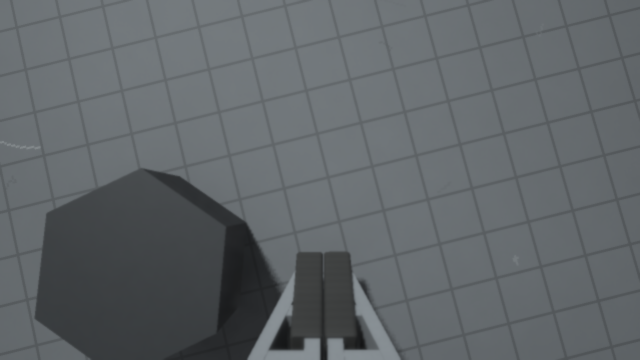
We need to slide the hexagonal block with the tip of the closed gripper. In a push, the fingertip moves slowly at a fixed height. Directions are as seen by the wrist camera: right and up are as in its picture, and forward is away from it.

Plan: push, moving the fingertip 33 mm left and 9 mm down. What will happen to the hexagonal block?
It slides, and turns clockwise by about 30° (seen from above).

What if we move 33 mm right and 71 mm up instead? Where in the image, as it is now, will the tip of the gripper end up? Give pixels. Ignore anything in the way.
(442, 20)
